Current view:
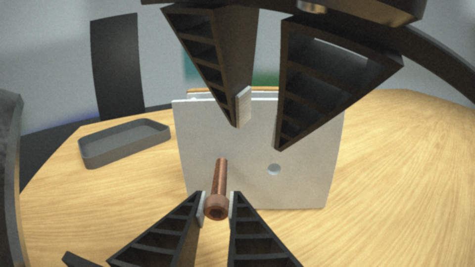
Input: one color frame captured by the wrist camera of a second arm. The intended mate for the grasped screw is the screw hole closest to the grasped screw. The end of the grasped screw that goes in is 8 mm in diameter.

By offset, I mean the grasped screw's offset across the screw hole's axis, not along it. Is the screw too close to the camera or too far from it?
Too close
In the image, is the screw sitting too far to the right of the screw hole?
No
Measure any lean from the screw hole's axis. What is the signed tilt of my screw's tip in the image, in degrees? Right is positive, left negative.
-7.6°
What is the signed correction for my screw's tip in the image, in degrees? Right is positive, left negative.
7.6°
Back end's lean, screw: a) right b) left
a
